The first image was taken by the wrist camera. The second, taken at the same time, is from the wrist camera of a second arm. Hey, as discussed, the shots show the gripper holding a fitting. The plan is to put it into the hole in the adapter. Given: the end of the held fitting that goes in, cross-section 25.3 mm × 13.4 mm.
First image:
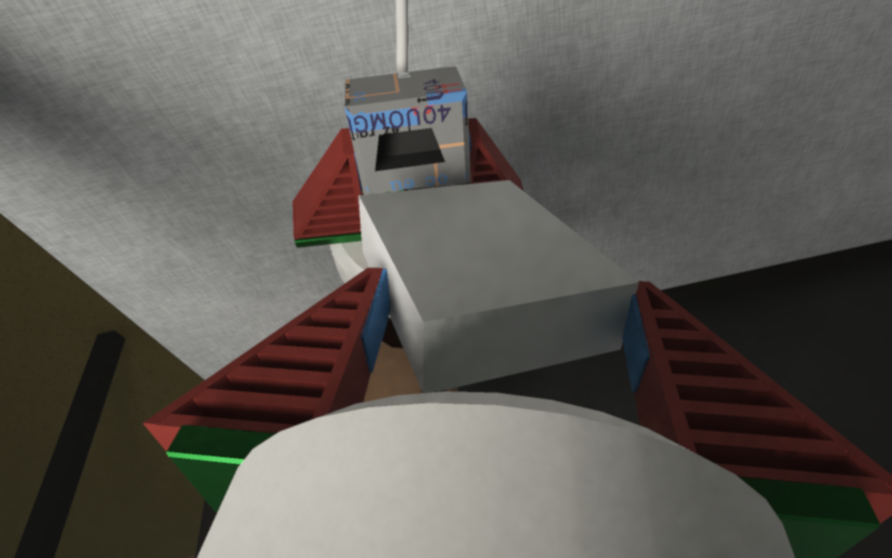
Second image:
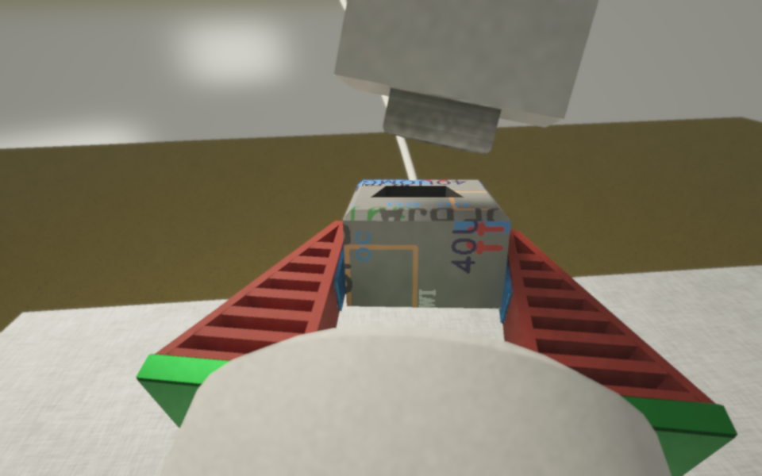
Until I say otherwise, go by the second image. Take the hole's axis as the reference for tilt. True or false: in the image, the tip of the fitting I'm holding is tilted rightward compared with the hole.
False
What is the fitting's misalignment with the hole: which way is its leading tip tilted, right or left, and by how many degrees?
Left, 12 degrees
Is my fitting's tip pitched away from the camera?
No.
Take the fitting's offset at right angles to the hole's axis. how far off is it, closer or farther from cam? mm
closer, 13 mm
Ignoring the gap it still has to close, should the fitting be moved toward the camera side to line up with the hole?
No
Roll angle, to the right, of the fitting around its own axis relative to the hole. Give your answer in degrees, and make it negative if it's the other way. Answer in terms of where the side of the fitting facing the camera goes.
-8
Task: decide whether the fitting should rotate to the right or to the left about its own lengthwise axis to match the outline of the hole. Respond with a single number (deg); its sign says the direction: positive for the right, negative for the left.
+8
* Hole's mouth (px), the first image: x=407, y=149
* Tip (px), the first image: x=428, y=204
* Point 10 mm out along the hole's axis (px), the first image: x=410, y=163
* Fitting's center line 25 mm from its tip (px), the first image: x=452, y=235
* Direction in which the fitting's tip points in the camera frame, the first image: [-0.33, -0.50, 0.80]
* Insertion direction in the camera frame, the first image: [-0.14, -0.67, 0.73]
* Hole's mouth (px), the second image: x=416, y=191
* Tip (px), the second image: x=436, y=144
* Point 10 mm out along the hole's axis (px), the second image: x=417, y=156
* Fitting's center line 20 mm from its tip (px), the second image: x=456, y=58
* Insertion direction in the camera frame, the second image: [0.01, 0.94, 0.35]
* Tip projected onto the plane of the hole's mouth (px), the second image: x=434, y=204
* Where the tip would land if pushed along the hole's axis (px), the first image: x=423, y=181
